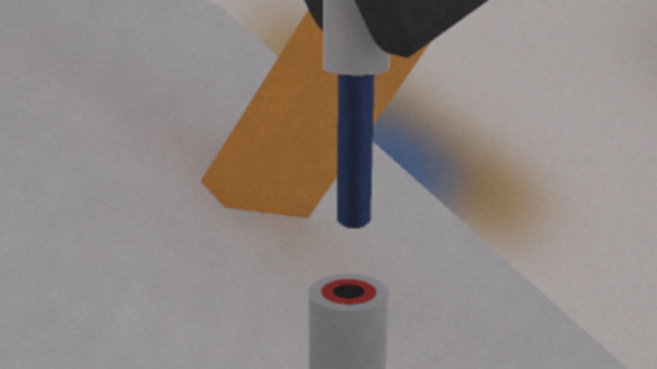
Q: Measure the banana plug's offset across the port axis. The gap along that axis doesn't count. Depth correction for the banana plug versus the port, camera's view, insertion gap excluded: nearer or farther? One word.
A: farther
